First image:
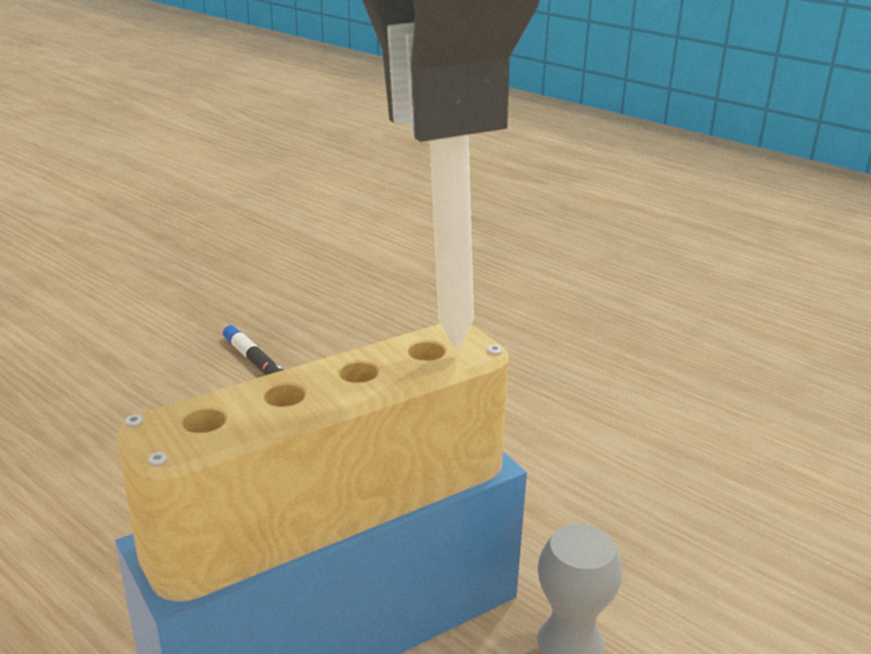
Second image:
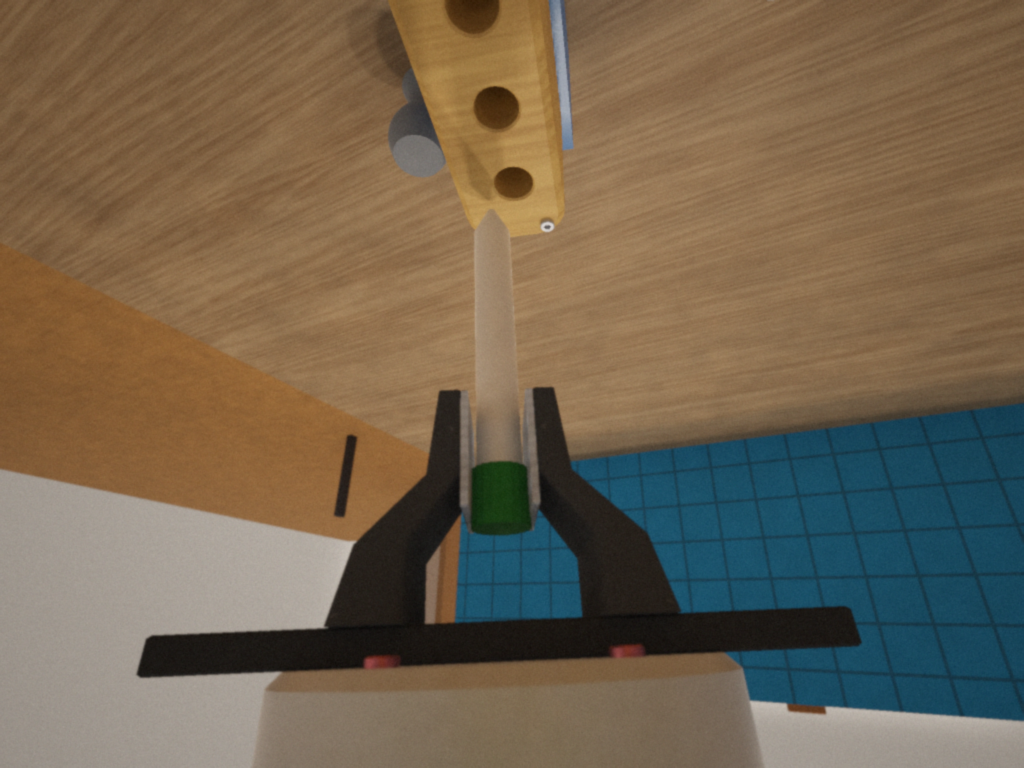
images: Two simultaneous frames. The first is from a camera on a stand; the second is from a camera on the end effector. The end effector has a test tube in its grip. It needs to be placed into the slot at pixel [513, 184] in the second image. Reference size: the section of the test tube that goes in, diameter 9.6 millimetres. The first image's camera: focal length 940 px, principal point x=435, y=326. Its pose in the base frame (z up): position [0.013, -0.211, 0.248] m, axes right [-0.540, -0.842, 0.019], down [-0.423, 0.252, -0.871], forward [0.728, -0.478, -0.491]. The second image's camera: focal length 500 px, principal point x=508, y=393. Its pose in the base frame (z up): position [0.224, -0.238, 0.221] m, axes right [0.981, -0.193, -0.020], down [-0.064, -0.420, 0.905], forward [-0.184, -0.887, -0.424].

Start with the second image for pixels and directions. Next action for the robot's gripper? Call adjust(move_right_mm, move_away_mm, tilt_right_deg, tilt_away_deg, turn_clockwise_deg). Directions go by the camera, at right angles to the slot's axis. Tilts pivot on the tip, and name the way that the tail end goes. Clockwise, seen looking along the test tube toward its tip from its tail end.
adjust(5.8, -7.0, -3, 3, 0)
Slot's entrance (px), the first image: x=426, y=350
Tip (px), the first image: x=457, y=346
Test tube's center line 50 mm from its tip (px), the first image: x=450, y=171
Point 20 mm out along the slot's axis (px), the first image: x=427, y=286
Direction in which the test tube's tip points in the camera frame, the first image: [0.05, 0.89, 0.46]
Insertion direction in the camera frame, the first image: [-0.02, 0.87, 0.49]
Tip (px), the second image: x=491, y=212
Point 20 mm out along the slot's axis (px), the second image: x=512, y=242
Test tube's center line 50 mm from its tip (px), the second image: x=496, y=366
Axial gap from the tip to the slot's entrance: 3.3 mm
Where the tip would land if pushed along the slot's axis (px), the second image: x=491, y=203
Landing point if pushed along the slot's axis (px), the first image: x=456, y=356
